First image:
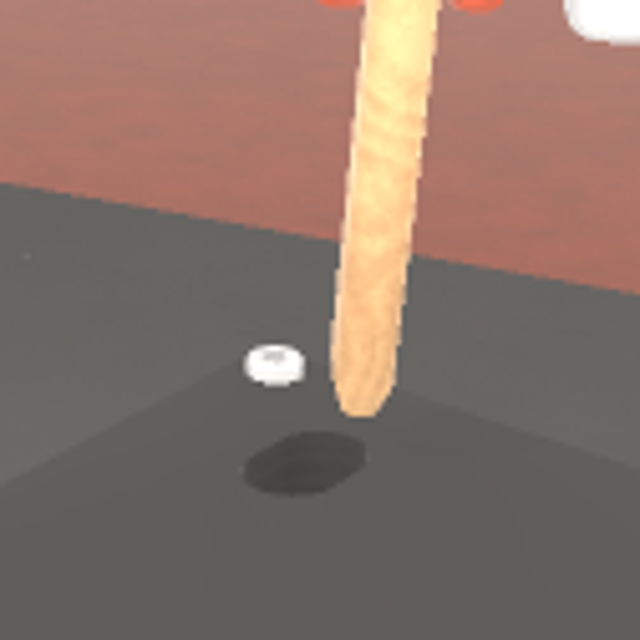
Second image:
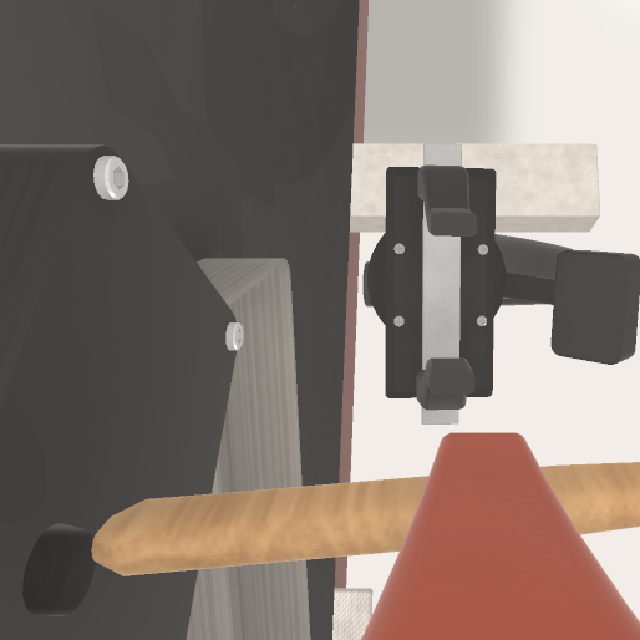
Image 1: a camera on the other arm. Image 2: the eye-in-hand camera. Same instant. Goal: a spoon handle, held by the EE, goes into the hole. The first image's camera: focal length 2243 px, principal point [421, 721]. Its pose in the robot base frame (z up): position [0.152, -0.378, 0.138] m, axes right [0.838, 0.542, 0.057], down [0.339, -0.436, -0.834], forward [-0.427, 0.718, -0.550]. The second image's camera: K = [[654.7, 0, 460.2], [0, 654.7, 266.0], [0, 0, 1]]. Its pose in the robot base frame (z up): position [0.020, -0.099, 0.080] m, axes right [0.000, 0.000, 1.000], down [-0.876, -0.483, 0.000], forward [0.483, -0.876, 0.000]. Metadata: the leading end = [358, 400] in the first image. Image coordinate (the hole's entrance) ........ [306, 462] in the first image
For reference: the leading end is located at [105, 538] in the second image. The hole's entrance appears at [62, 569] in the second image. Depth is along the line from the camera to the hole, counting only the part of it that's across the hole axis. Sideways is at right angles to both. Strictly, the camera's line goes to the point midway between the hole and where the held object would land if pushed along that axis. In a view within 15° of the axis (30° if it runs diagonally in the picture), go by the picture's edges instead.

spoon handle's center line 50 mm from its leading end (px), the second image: [481, 506]
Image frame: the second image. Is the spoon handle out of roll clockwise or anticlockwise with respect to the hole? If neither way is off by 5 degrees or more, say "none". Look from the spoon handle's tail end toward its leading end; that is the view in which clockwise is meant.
anticlockwise
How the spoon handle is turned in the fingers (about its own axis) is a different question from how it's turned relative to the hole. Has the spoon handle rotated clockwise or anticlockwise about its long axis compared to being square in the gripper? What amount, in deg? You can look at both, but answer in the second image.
0 degrees
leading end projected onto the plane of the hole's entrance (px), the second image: [52, 538]
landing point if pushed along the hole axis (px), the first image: [355, 457]
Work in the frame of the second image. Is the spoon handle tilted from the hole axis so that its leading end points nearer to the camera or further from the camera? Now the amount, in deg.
nearer, 2 degrees
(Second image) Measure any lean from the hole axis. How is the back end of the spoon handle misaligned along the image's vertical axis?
Tilted up
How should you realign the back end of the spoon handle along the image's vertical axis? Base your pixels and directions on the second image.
Tilt it down
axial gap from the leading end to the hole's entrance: 7 mm
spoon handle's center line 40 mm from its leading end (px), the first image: [397, 42]
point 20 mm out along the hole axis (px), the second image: [210, 569]
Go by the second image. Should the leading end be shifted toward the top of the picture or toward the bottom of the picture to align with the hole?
down
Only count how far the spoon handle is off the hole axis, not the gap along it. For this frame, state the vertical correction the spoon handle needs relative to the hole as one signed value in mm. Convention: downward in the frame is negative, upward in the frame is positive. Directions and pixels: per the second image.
-4 mm
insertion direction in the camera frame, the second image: [-1.00, 0.00, 0.00]
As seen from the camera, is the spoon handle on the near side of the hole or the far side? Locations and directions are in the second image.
near
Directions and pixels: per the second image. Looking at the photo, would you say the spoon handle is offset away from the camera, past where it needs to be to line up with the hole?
No
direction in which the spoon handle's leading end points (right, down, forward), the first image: [-0.11, 0.79, 0.60]
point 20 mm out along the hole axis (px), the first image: [311, 291]
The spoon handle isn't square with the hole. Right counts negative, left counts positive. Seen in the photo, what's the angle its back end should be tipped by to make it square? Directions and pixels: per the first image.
3°
